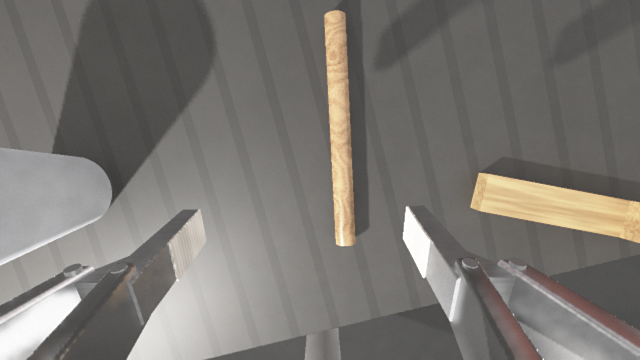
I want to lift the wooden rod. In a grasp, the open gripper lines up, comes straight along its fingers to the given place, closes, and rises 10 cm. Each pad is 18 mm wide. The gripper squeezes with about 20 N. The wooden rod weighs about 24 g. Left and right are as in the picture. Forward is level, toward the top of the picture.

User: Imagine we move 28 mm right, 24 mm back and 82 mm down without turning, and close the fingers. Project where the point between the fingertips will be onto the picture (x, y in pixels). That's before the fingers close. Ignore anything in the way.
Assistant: (345, 226)

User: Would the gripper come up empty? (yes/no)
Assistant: yes

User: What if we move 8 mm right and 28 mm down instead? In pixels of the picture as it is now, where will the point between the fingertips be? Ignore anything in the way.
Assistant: (320, 211)

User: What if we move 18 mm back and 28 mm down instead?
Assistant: (307, 240)
